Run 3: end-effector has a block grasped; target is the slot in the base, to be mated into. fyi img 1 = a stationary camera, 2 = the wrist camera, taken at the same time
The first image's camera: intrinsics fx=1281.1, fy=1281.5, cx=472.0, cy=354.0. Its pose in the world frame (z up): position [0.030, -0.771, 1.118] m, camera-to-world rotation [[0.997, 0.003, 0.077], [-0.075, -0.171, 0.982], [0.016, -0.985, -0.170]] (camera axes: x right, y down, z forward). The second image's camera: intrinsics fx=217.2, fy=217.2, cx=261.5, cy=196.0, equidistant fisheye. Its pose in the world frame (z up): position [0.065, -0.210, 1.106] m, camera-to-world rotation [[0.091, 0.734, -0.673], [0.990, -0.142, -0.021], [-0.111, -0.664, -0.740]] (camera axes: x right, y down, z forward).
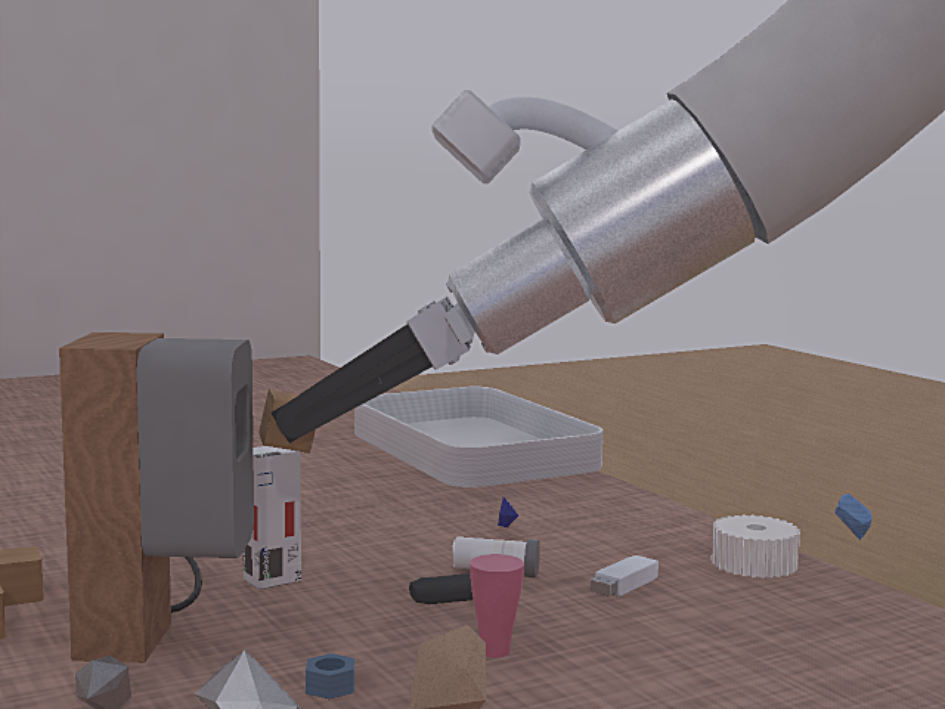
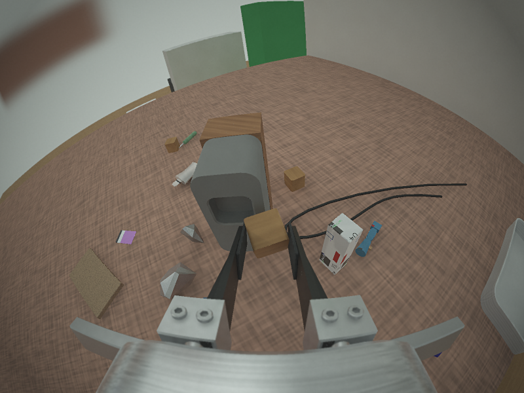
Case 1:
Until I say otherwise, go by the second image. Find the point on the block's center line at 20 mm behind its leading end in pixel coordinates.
(272, 248)
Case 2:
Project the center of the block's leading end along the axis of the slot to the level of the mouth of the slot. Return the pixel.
(262, 212)
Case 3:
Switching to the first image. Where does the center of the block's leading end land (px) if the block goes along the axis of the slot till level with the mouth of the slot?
(251, 416)
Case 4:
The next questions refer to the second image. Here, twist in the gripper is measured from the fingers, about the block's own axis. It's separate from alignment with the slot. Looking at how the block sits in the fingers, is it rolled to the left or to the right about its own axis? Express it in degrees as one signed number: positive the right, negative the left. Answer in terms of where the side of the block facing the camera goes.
-4
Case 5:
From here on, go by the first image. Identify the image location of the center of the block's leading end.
(266, 416)
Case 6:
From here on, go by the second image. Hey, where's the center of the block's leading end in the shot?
(261, 219)
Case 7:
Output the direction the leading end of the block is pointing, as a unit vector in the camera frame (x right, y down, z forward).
[-0.30, -0.82, 0.48]
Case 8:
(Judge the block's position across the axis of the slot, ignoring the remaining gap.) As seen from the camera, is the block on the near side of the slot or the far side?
near
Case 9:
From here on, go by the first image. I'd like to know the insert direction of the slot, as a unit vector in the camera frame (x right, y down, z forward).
[-1.00, -0.02, 0.03]
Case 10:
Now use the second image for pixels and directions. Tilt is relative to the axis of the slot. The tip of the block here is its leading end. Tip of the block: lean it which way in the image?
Right
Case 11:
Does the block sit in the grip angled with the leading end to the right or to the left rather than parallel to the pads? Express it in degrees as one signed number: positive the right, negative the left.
-18
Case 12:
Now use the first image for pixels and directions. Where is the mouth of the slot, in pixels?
(242, 422)
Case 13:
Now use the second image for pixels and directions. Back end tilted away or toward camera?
away
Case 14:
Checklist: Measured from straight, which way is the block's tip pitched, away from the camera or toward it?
The tip is pitched 9° toward the camera.
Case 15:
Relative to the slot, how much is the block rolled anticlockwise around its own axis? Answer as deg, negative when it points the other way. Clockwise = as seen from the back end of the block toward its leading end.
1
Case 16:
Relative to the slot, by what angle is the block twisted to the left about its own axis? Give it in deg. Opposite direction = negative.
1
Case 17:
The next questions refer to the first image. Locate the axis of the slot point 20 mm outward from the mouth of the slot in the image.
(289, 423)
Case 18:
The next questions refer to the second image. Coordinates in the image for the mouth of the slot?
(232, 212)
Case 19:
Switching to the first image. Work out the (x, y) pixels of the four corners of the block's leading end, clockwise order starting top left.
(268, 387), (274, 399), (263, 446), (258, 433)
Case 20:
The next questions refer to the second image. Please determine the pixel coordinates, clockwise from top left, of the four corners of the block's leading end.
(242, 218), (277, 207), (278, 220), (248, 230)
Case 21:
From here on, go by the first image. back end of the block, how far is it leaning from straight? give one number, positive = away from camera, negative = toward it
+20°
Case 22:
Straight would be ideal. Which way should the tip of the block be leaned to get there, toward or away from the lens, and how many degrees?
Away from the lens, 20°
